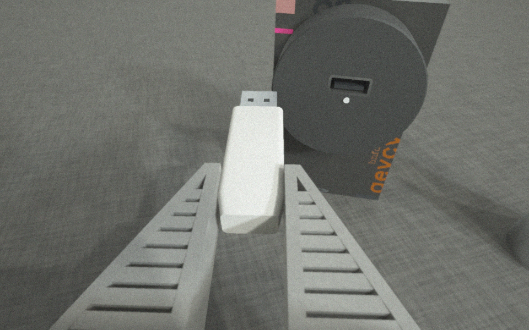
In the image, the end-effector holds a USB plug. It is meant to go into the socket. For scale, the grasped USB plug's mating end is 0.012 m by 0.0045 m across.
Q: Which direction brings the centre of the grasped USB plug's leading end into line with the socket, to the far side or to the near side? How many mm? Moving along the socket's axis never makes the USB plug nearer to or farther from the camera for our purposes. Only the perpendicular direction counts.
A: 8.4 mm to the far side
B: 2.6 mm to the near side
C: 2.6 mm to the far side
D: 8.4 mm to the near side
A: D
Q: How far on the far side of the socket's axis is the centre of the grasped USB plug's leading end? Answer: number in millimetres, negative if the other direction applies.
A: +8.4
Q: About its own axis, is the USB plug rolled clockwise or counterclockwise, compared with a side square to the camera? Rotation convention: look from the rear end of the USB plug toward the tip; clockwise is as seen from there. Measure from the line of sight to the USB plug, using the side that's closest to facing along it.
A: counterclockwise
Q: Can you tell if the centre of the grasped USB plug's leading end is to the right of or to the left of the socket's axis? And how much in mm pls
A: left, 28.9 mm
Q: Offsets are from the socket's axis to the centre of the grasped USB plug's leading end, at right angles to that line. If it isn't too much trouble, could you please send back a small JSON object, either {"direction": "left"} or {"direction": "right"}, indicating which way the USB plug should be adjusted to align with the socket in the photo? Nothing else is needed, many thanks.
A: {"direction": "right"}
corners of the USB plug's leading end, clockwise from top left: (241, 90), (277, 91), (276, 102), (242, 101)
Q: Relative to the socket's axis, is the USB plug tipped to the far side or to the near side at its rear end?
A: far side
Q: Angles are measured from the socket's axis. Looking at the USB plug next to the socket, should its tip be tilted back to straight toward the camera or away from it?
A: Its tip should be tilted back away from the camera.
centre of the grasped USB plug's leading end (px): (259, 96)
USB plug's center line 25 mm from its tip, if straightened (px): (242, 136)
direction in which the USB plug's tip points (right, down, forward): [0.03, -0.71, 0.71]
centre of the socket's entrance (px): (349, 85)
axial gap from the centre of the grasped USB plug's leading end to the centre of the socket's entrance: 2.5 mm
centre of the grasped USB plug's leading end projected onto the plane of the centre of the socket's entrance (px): (261, 93)
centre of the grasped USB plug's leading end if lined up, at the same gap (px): (349, 89)
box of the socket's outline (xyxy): [329, 77, 370, 94]
